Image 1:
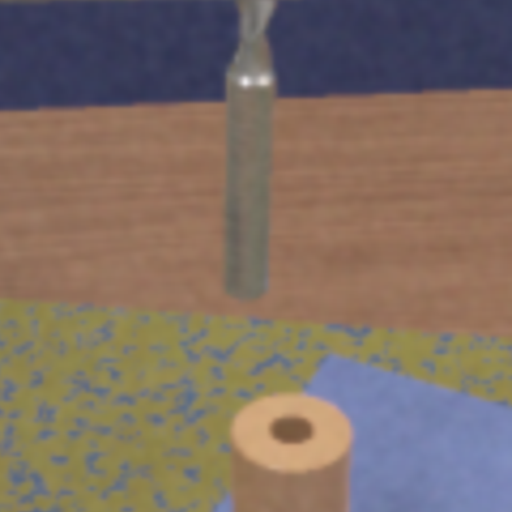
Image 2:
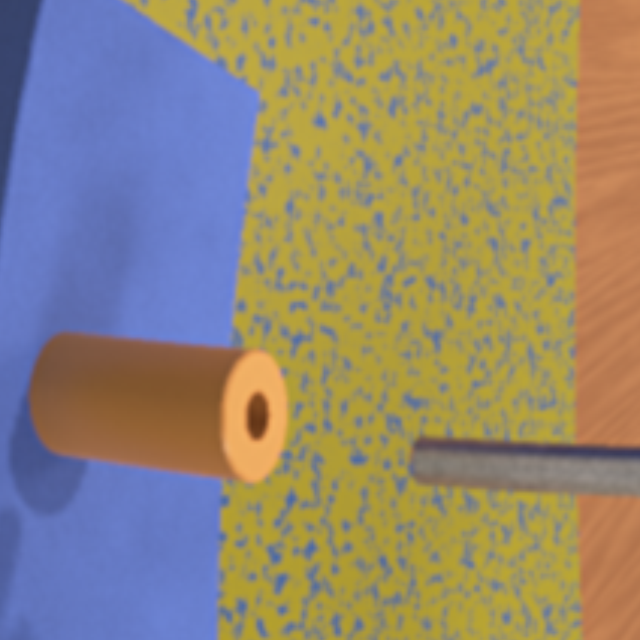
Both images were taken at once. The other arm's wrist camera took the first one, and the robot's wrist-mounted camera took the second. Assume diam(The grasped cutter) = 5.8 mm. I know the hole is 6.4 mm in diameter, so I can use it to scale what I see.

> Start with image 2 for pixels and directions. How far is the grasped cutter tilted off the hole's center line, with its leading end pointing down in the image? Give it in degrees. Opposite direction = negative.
1

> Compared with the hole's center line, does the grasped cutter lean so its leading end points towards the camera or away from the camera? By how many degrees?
1 deg towards

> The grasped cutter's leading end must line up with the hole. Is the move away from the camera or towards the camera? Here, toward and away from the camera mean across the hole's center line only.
Away

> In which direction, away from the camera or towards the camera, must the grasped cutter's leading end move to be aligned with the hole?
Away

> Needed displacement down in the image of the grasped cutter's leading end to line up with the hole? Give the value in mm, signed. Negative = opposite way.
-3.4

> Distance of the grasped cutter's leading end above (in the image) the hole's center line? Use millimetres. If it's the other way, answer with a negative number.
-3.4
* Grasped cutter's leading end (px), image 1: (245, 290)
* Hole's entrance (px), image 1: (291, 429)
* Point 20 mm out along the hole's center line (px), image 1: (293, 316)
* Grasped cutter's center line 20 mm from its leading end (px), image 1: (249, 161)
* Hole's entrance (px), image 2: (257, 416)
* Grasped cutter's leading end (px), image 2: (416, 459)
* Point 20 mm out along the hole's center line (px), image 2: (399, 429)
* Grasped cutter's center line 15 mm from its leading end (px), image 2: (540, 467)
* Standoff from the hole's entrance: 24.7 mm
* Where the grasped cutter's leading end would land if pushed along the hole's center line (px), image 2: (234, 441)
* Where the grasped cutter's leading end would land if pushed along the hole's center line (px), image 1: (245, 432)

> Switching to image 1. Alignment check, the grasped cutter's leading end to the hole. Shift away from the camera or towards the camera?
Away

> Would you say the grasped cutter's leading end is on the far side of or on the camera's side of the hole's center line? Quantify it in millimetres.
0.8 mm to the camera's side
